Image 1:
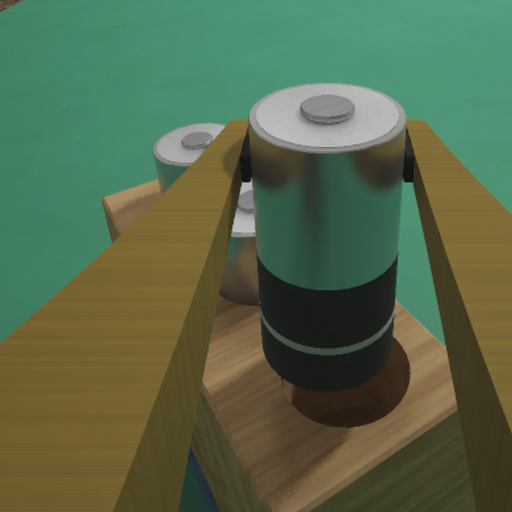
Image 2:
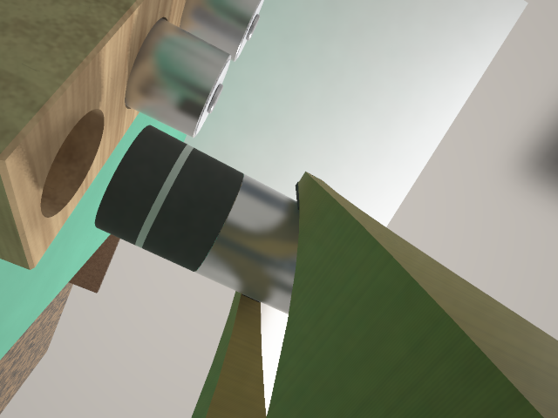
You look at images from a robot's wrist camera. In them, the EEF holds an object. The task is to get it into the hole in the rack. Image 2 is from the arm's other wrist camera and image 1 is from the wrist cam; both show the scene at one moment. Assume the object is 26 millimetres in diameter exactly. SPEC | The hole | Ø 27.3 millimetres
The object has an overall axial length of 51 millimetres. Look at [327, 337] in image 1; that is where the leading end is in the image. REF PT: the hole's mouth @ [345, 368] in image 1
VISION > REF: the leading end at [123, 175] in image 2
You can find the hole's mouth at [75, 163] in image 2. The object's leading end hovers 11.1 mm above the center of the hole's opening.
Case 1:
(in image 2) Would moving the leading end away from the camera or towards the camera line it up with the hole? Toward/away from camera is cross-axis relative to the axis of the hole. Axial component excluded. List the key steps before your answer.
Image 2: leading end at [123, 175], hole at [75, 163]
Image 1: leading end at [327, 337], hole at [345, 368]
Let g be the gap along the axis, d the offset away from image 2's camera, and s the offset downward in image 2
s ≈ -2.0 mm
In image 2 it looks 9.8 mm out along the axis: 0.96 g + 0.27 d = 9.8
In image 1 it looks 5.7 mm out along the axis: 0.65 g + 0.67 d - 0.36 s = 5.7
Solving: g = 11.2 mm, d = -3.4 mm
=> Away
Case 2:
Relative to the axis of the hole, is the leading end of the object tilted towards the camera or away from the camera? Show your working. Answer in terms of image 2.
If it were straight, the object would be seen about 80° from end-on
It's seen about 82° from end-on
Its back end leans 82 - 80 = 2° away from the camera, so its leading end points towards the camera
=> Towards
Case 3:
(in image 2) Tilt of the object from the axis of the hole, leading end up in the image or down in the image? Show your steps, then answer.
Leading end at [123, 175]
30 mm back along its center line: [241, 232]
If it were straight, that would be at [243, 229]
The difference has a component of 4.4 px down in the image
At about 4.17 px/mm, that's 4.4 / 4.17 = 1.1 mm
Its back end leans asin(1.1 / 30) = 2° that way, so its leading end points up in the image
=> Up
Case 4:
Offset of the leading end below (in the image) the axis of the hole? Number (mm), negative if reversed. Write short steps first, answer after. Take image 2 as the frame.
Leading end at [123, 175], hole at [75, 163]
Gap along the axis ≈ 11.1 mm
Pushed straight in, it lands at [74, 153]
Its miss has a component of 8.8 px up in the image
Scale that way ≈ 4.46 px/mm
Offset = 8.8 / 4.46 = 2.0 mm
=> -2.0
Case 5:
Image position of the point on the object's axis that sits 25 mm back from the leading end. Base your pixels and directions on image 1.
[327, 235]
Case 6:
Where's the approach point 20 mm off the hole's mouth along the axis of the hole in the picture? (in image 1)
[342, 295]
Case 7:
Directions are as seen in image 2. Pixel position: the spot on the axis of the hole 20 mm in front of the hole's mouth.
[157, 200]
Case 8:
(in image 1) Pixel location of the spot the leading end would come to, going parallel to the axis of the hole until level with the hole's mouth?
[329, 376]
